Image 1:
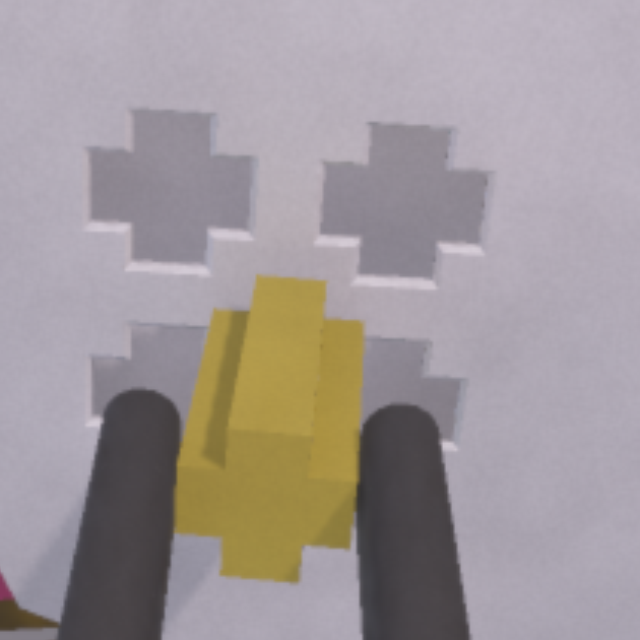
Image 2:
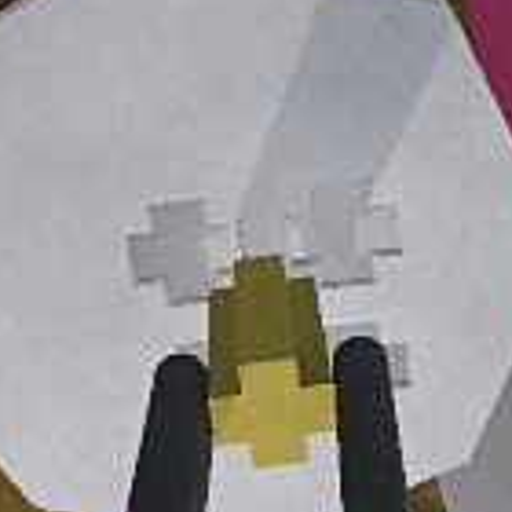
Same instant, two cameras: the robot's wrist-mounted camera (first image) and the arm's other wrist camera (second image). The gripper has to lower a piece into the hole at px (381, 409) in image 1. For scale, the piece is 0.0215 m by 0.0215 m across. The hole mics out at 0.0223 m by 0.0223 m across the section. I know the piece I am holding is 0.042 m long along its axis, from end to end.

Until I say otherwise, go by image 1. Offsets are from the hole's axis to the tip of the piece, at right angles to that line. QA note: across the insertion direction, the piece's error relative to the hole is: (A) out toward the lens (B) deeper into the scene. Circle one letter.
A
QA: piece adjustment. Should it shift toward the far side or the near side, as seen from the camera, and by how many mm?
Far side, 13 mm
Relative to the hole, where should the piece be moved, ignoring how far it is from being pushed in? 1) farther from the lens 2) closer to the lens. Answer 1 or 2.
1
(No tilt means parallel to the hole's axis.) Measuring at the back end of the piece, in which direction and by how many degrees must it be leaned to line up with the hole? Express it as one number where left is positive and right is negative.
-2°
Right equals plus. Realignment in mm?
14 mm
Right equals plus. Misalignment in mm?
-14 mm
